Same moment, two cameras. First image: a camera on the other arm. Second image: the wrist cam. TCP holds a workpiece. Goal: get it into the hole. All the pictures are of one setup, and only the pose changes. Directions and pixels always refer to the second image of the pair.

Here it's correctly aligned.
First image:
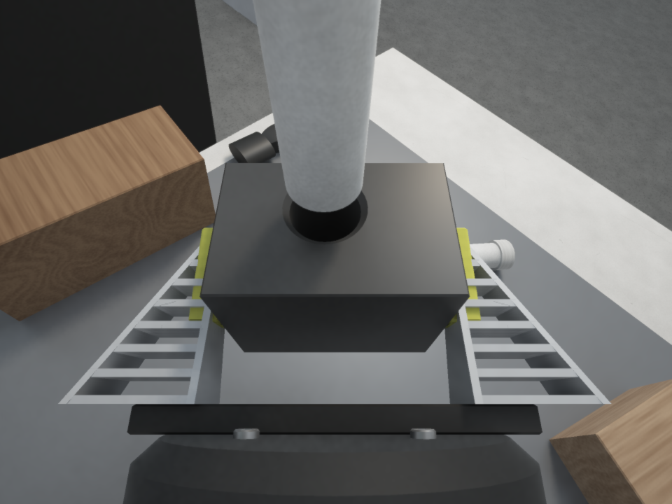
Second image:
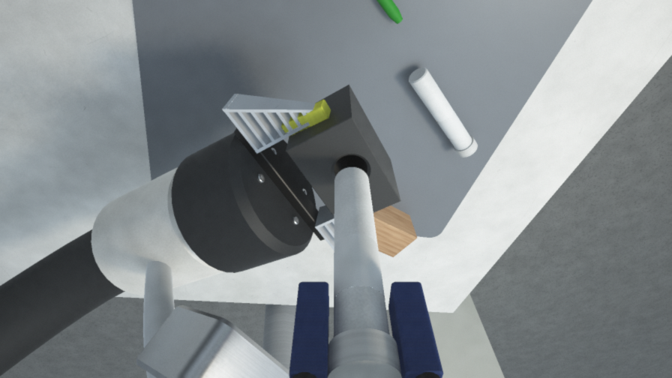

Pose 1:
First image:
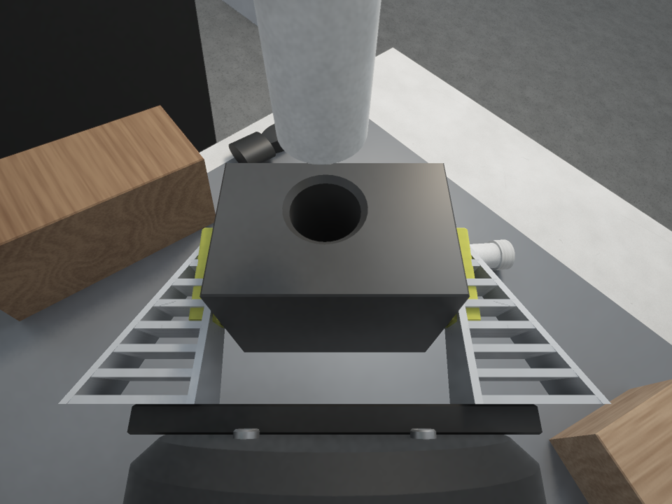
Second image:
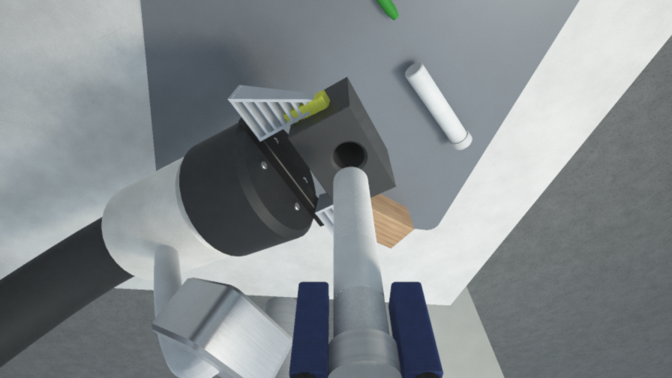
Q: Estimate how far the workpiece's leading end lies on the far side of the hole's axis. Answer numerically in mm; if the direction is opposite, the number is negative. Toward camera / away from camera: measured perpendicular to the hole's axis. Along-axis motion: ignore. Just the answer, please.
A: -0.1

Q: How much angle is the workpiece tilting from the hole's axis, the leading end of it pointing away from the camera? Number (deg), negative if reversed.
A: 0

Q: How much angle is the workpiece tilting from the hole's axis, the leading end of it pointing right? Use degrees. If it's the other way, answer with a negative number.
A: 0

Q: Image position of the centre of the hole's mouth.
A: (348, 157)

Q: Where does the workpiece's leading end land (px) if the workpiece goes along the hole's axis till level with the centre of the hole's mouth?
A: (349, 157)

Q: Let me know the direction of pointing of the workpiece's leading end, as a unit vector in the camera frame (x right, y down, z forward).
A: [-0.01, -0.57, 0.82]

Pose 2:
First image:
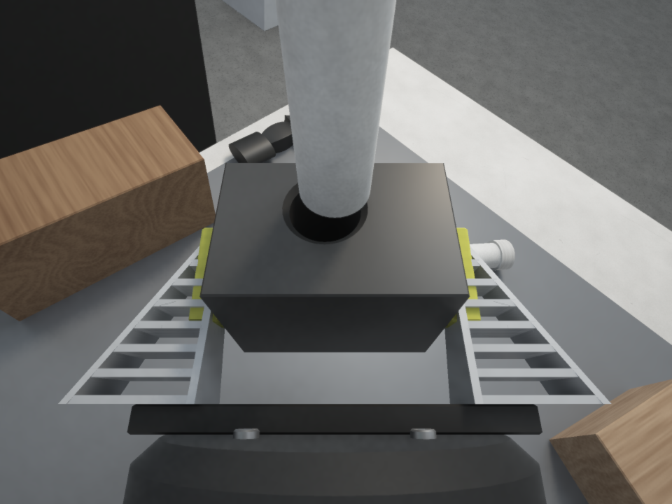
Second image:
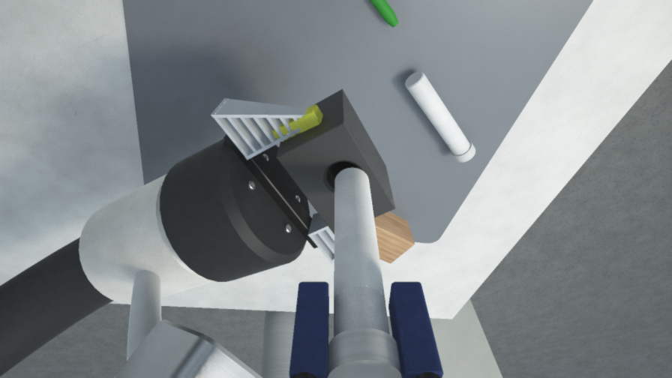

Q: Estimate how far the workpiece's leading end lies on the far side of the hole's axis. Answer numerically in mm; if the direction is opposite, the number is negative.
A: 0.6

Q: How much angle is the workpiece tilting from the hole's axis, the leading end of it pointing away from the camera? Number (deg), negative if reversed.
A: 0

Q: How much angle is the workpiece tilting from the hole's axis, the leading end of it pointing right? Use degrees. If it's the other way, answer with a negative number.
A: 0

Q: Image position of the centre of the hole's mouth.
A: (343, 178)

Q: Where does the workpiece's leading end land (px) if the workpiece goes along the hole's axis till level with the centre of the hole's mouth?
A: (351, 178)

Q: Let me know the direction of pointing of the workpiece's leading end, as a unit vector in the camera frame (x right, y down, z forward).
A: [0.00, -0.57, 0.82]
